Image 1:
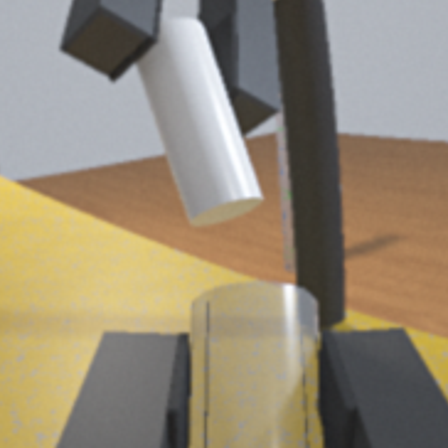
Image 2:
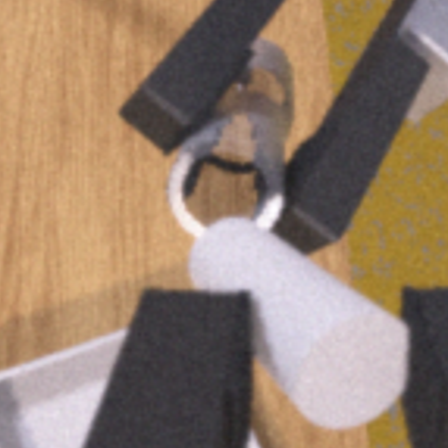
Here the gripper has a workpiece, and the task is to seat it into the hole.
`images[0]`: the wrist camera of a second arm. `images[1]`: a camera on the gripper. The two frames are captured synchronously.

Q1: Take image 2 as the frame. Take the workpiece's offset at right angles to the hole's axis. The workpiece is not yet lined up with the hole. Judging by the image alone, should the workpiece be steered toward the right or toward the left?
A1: Toward the left
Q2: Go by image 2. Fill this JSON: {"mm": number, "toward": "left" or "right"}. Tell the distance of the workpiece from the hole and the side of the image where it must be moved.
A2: {"mm": 3.6, "toward": "left"}
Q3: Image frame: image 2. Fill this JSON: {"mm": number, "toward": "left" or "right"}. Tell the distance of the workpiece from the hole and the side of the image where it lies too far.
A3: {"mm": 3.6, "toward": "right"}
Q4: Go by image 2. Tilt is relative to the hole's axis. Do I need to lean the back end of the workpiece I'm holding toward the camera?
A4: No.
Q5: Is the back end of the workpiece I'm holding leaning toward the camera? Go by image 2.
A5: Yes.
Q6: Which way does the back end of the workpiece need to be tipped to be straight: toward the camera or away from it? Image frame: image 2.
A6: The back end needs to be tipped away from the camera.
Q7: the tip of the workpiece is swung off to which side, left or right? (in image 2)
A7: left
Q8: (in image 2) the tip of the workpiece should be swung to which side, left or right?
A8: right
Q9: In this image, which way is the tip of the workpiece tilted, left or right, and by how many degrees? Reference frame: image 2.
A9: Left, 25 degrees
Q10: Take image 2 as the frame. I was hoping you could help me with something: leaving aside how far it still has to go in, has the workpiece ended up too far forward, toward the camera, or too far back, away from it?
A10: back
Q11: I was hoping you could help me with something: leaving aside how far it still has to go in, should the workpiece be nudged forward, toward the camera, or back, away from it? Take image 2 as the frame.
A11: forward
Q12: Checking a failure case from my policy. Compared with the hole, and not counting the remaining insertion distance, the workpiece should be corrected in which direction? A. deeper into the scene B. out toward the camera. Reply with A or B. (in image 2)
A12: B
